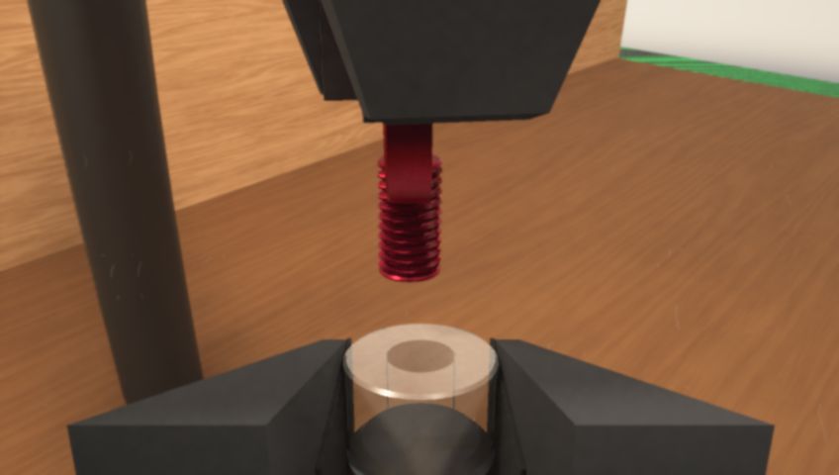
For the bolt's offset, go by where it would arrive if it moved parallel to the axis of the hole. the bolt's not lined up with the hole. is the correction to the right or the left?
to the right

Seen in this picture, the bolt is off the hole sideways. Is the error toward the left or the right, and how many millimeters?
Toward the left, 1.4 mm

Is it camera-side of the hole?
No.

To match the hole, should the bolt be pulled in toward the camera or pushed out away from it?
Pulled in

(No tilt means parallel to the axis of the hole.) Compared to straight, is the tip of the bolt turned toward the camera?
No
